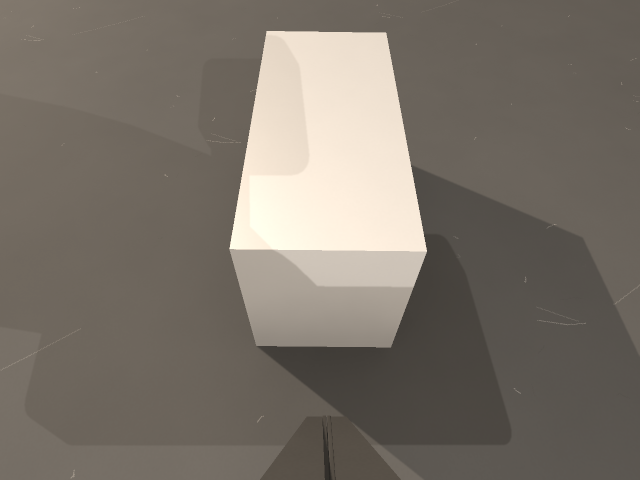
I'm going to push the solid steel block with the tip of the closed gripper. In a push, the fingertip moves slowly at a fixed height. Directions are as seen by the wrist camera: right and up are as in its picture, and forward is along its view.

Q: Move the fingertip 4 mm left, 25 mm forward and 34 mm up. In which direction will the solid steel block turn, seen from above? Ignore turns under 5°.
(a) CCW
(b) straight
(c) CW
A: b
